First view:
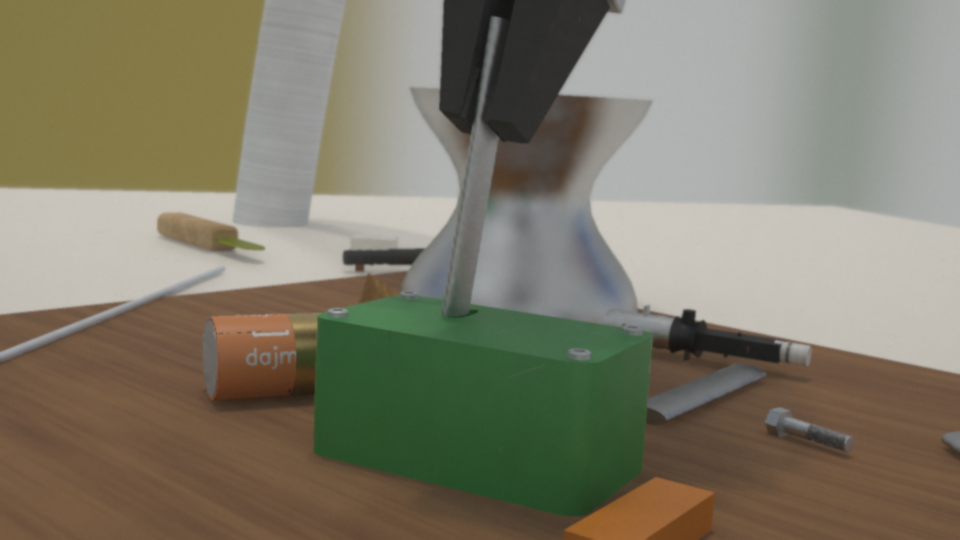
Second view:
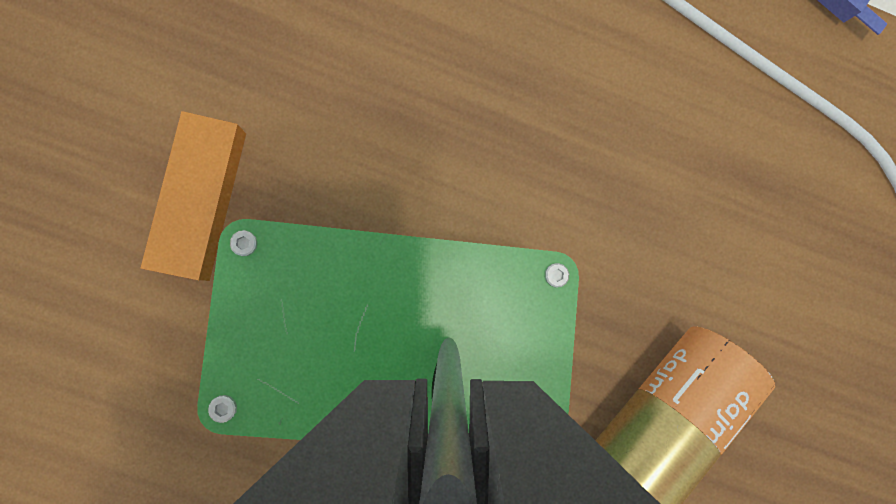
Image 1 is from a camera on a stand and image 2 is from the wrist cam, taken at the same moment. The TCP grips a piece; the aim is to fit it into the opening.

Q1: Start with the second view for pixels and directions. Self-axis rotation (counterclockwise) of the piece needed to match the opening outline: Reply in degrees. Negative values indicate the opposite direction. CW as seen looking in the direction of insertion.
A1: -5

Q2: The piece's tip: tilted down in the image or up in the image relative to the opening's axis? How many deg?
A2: up, 3°

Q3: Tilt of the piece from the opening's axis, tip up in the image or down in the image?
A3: up

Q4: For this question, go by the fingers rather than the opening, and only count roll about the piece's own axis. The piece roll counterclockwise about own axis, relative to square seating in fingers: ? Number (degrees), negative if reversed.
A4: 0
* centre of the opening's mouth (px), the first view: (463,313)
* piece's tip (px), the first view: (455,313)
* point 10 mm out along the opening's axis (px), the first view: (465,278)
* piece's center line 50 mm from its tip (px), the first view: (485,133)
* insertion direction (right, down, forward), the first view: [-0.05, 0.99, 0.16]
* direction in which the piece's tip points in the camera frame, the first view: [-0.17, 0.97, 0.15]
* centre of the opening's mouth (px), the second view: (444,385)
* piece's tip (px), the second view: (448,370)
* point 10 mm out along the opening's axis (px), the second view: (449,393)
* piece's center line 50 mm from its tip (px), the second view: (448,443)
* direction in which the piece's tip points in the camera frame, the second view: [0.00, 0.02, 1.00]
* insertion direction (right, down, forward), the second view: [-0.10, 0.07, 0.99]
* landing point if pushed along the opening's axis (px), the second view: (448,369)
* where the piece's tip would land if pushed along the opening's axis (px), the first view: (455,315)

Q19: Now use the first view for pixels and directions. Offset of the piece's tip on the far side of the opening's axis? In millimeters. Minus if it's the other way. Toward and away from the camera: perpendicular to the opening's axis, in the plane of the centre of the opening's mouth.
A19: -3
